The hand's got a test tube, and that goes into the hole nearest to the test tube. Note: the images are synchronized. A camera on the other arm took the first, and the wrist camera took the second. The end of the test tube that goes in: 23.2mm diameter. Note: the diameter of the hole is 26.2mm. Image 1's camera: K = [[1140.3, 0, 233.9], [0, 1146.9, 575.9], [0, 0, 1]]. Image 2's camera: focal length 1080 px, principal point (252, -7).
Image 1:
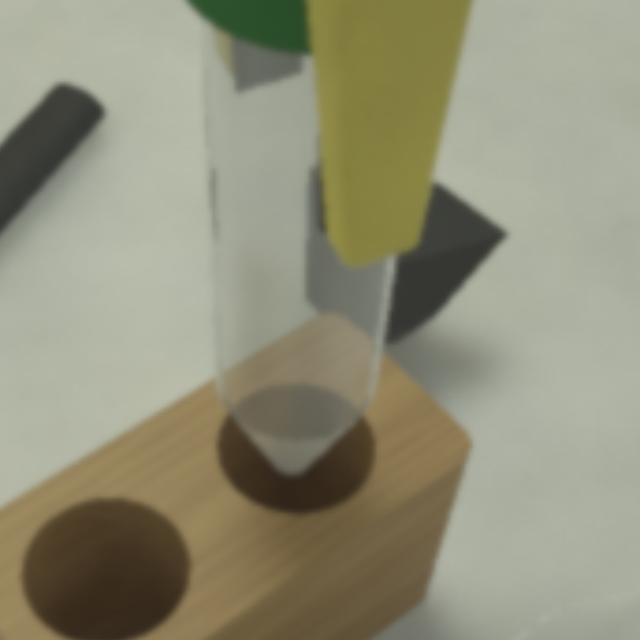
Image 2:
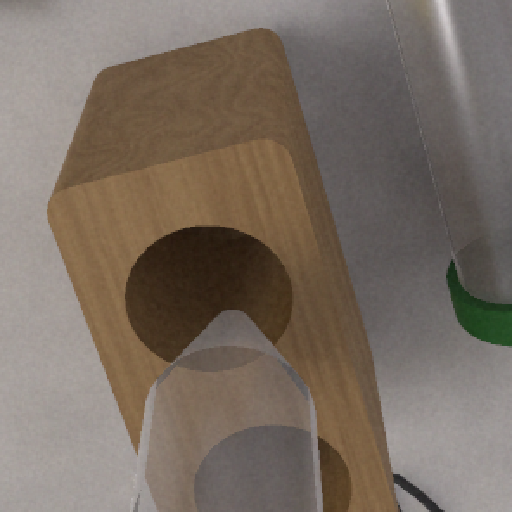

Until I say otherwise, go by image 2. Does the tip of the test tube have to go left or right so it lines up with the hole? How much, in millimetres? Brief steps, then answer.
Tip at (232, 325), hole at (209, 300)
Gap along the axis ≈ 2.8 mm
Pushed straight in, it lands at (232, 314)
Its miss has a component of 24.6 px right
Scale that way ≈ 6.43 px/mm
Offset = 24.6 / 6.43 = 3.8 mm
=> 3.8 mm left
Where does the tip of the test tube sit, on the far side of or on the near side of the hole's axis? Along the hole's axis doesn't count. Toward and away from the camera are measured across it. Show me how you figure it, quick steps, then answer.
Image 2: tip at (232, 325), hole at (209, 300)
Image 1: tip at (291, 458), hole at (296, 446)
Let g be the gap along the axis, d the offset away from image 2's camera, and s the offset to the right in image 2
s ≈ 3.8 mm
In image 2 it looks 3.5 mm out along the axis: 0.55 g + 0.84 d - 0.02 s = 3.5
In image 1 it looks -2.0 mm out along the axis: 0.59 g - 0.33 d - 0.74 s = -2.0
Solving: g = 2.8 mm, d = 2.5 mm
=> far side
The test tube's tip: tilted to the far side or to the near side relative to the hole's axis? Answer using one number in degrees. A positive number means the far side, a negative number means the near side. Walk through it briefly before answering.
Tip at (232, 325)
30 mm back along its center line: (228, 467)
If it were straight, that would be at (228, 465)
The difference has a component of 2.3 px to the far side
At about 6.48 px/mm, that's 2.3 / 6.48 = 0.4 mm
Its tail end leans asin(0.4 / 30) = 1° that way, so its tip points to the near side
=> -1
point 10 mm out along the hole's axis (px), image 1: (299, 408)
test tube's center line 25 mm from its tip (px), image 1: (296, 355)
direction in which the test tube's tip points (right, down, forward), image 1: [0.01, 0.49, 0.87]
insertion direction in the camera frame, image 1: [0.00, 0.49, 0.87]
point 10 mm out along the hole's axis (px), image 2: (206, 339)
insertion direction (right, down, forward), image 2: [0.00, -0.30, 0.95]
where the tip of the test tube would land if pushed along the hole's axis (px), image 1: (290, 468)
